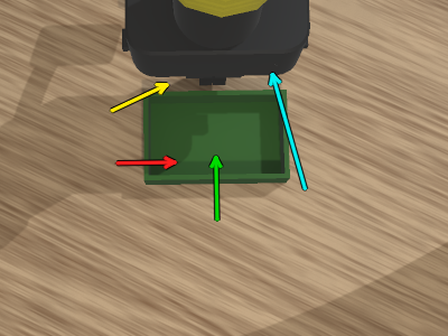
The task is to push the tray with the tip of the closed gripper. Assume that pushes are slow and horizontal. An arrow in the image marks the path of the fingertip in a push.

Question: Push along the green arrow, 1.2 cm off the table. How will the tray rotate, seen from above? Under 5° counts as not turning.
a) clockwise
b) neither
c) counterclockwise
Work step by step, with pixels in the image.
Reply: The push goes from [217, 219] to [215, 157].
In the image, it goes mostly up.
The center of mass is at [215, 138].
The push's line passes through the center of mass.
Pushing up, through the center of mass, slides it with almost no turn.
Answer: b
